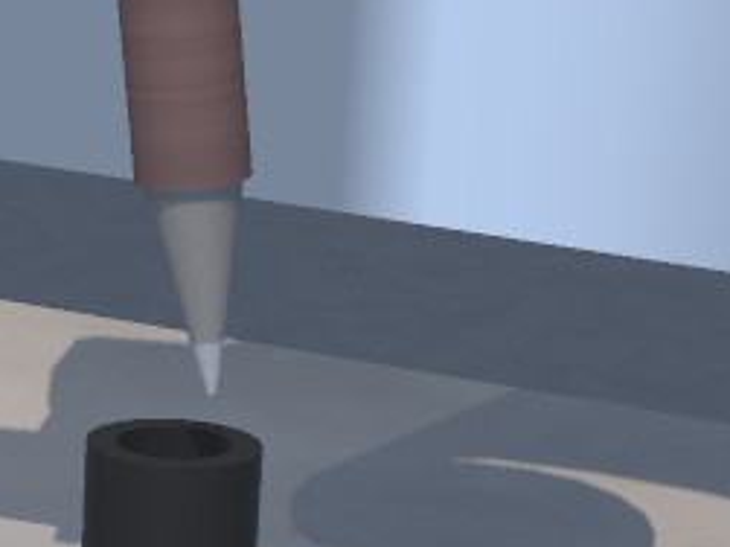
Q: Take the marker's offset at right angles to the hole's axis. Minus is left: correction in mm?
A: -4 mm

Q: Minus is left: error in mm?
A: 4 mm

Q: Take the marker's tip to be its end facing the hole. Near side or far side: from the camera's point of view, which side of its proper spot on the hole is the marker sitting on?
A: Near side

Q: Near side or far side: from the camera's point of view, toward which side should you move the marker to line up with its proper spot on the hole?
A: Far side

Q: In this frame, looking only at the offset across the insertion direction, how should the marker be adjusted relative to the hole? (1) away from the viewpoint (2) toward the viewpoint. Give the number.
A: 1

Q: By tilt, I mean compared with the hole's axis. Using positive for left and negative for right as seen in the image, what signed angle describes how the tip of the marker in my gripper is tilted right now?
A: -8°

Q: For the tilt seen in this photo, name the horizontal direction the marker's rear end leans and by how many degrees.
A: Left, 8°
